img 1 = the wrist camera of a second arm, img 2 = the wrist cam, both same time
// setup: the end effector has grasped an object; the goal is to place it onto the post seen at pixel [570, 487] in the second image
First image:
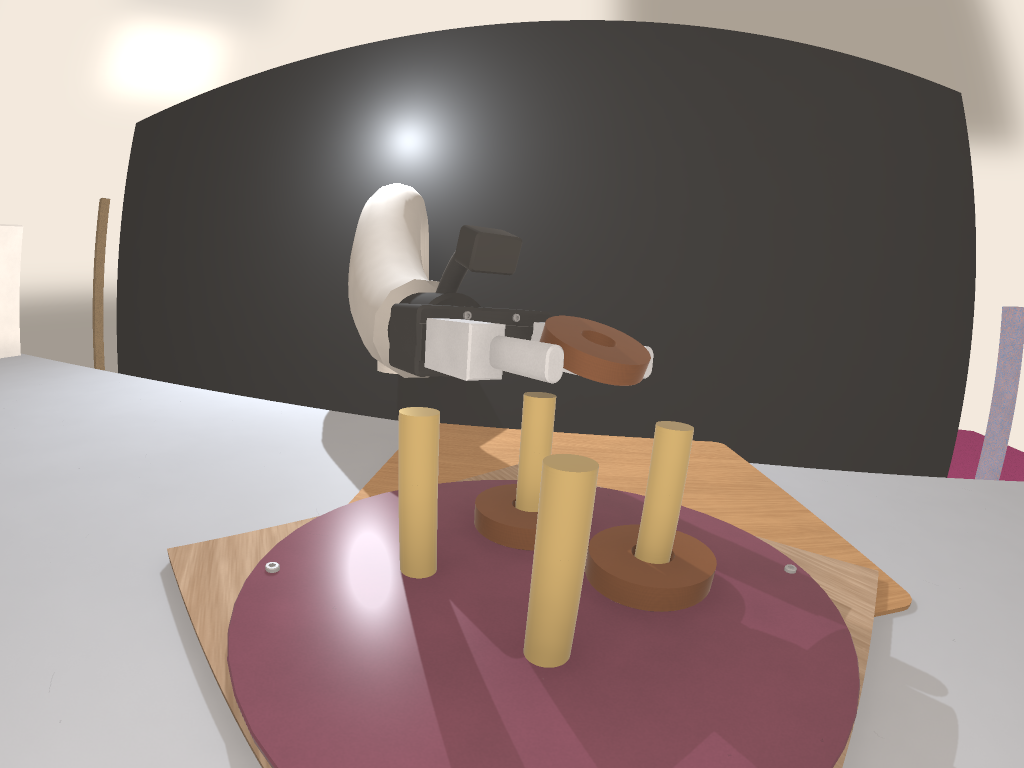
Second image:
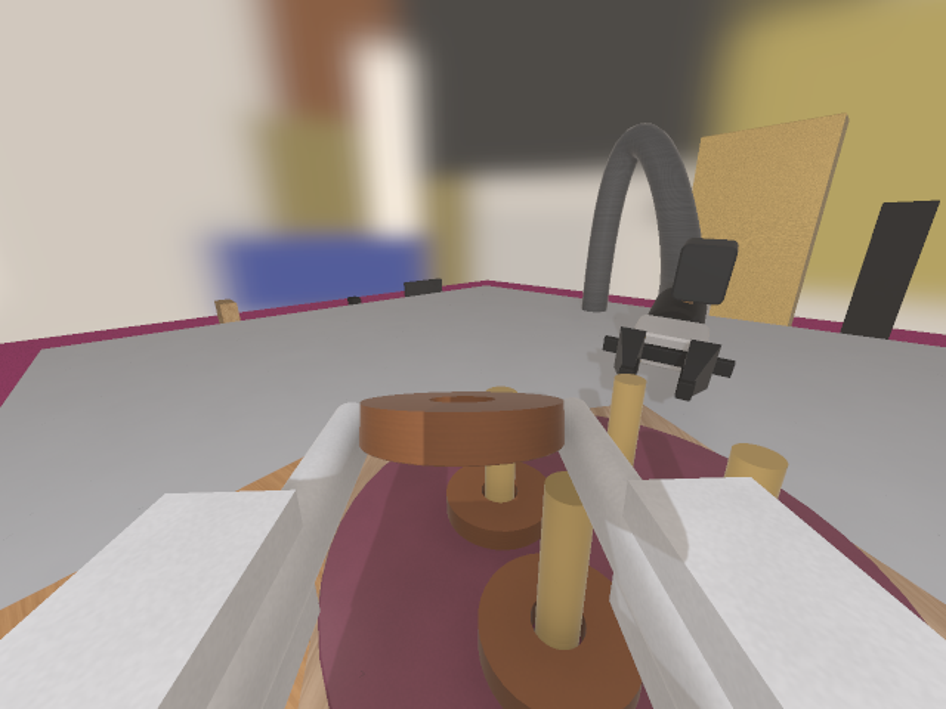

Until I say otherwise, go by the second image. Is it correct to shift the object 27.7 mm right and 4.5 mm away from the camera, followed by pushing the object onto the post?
No. Tilt the object's back end 3° right and 20° towards the camera, pivoting on its lower end. Then make that move, and slide it straight on.
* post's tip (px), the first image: [540, 394]
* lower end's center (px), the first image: [591, 358]
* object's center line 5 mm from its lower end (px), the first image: [595, 348]
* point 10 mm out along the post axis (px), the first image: [541, 371]
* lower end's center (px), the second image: [462, 439]
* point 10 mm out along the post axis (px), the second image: [573, 454]
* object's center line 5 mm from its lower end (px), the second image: [462, 419]
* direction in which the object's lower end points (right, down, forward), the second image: [0.01, 1.00, -0.03]
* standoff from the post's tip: 15.1 mm
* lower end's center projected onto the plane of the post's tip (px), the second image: [463, 489]
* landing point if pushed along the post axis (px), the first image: [588, 391]
